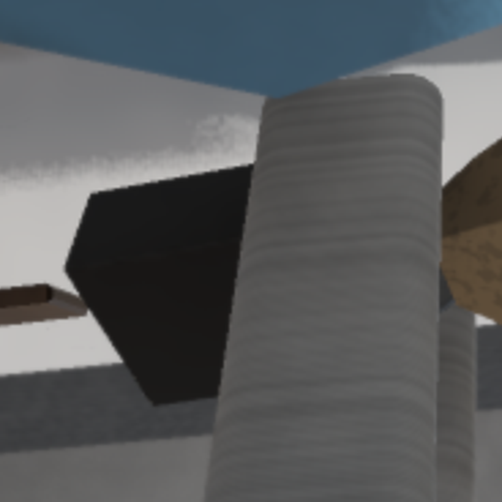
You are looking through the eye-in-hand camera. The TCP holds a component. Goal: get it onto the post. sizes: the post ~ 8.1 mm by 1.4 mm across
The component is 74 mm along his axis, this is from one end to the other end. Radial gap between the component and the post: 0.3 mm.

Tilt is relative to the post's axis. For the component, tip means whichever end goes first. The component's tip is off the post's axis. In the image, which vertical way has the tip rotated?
Down

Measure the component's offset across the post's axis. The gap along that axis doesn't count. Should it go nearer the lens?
No

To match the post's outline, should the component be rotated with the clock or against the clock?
against

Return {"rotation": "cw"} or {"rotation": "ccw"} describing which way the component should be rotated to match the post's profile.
{"rotation": "ccw"}

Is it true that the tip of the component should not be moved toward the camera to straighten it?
No

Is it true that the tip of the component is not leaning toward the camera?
Yes

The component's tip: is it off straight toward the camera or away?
Away, by 10.1°.
